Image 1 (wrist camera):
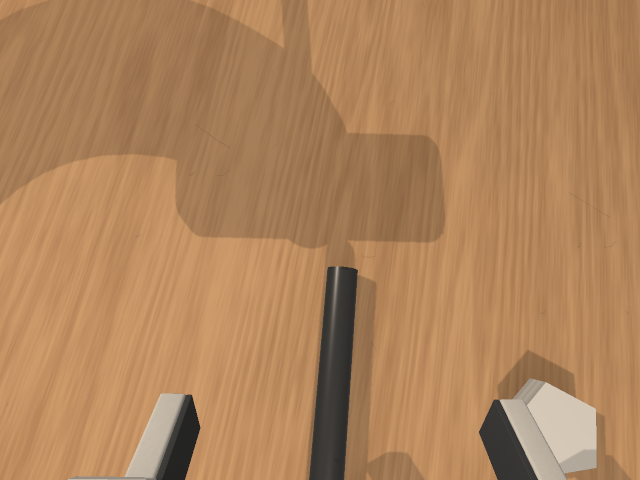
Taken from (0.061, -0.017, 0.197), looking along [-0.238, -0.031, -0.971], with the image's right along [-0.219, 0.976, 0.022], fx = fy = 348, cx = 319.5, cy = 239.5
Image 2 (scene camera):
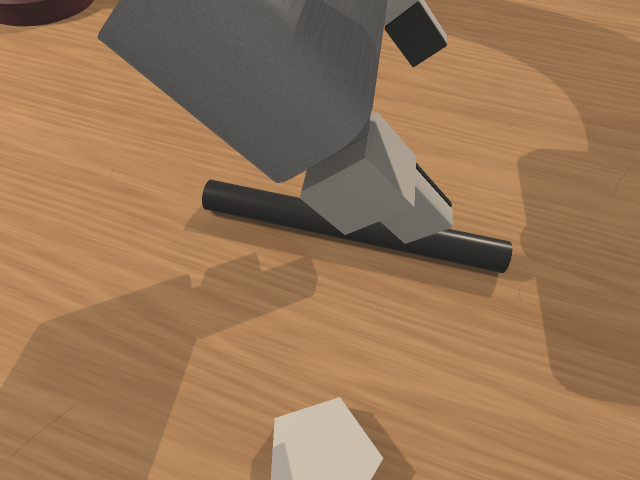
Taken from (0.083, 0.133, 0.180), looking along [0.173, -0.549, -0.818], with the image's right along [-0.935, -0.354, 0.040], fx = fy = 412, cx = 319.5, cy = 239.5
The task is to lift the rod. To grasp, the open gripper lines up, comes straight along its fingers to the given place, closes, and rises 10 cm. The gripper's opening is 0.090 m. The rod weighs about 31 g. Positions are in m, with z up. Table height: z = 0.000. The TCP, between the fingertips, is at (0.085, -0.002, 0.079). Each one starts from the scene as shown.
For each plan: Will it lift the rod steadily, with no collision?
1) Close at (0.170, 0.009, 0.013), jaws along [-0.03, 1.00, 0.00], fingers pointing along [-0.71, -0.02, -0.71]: Yes
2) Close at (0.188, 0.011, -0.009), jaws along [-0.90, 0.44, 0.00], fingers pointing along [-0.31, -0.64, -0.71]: No
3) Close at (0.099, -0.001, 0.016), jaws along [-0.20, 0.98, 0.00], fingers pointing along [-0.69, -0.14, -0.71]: Yes
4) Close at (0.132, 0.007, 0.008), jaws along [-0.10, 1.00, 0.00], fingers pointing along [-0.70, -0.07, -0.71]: Yes
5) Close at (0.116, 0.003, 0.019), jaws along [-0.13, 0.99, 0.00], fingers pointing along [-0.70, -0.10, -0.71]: No
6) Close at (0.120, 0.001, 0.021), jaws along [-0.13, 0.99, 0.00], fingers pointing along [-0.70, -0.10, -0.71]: No
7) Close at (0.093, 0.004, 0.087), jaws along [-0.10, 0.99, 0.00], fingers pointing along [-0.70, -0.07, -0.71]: No
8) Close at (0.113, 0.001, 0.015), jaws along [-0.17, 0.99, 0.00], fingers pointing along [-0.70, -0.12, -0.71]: Yes
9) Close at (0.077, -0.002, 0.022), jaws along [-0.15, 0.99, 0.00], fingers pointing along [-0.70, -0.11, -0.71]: No
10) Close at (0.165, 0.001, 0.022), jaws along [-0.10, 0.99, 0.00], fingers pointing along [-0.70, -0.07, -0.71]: No
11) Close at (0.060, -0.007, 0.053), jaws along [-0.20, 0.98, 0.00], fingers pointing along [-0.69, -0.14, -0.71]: No
